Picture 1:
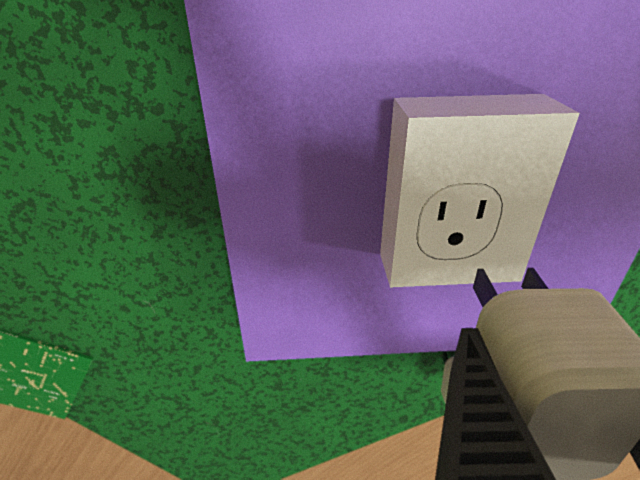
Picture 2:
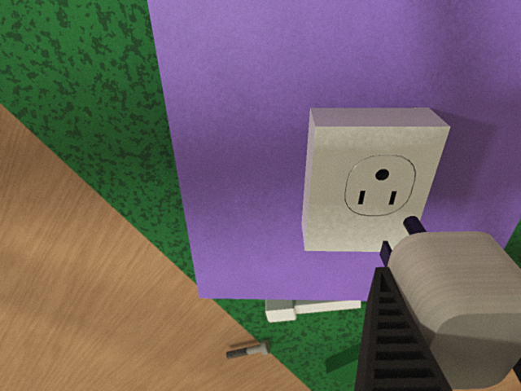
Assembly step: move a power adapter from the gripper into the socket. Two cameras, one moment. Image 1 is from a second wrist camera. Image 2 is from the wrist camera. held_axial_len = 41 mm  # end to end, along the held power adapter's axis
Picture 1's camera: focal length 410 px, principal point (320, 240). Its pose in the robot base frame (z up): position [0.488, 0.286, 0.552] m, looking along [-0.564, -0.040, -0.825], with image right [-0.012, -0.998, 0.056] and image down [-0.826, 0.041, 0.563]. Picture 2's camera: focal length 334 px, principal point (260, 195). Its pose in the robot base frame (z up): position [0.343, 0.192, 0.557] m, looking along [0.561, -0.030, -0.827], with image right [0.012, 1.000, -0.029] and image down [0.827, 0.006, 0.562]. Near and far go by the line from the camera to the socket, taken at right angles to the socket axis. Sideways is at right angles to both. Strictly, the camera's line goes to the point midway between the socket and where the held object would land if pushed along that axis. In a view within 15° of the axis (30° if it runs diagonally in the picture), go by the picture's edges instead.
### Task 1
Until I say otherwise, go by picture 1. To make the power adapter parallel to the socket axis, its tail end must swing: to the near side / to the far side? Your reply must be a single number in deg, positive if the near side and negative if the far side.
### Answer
-1

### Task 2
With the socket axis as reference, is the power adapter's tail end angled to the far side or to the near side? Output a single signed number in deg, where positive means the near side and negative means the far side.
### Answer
1

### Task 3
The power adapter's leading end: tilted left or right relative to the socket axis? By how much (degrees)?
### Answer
2 degrees right

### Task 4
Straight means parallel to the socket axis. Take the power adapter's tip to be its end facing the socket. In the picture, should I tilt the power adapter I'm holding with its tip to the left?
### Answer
Yes

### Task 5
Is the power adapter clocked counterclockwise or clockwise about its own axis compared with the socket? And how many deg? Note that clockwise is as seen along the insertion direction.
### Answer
0 degrees

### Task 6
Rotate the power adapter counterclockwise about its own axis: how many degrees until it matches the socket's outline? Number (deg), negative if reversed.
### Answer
0

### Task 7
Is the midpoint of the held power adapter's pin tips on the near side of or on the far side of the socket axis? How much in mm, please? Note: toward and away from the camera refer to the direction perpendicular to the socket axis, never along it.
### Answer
1.4 mm to the far side

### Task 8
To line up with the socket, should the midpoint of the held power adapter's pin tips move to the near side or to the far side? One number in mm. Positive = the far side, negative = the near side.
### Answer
-1.4

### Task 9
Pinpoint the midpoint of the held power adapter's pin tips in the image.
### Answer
(497, 291)

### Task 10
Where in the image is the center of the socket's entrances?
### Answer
(458, 223)

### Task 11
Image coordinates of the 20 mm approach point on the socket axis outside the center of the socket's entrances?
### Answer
(482, 261)

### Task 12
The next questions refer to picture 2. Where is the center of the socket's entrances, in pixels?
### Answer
(379, 187)

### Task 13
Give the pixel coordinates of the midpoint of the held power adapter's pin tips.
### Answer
(405, 235)

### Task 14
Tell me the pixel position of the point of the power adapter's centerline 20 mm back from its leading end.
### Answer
(432, 283)

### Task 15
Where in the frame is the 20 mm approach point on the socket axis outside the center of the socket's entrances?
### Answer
(394, 217)

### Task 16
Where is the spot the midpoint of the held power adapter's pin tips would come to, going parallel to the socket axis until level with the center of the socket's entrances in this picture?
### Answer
(380, 183)

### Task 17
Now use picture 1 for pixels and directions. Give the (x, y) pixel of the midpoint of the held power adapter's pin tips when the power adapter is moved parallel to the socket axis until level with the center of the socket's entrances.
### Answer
(458, 228)
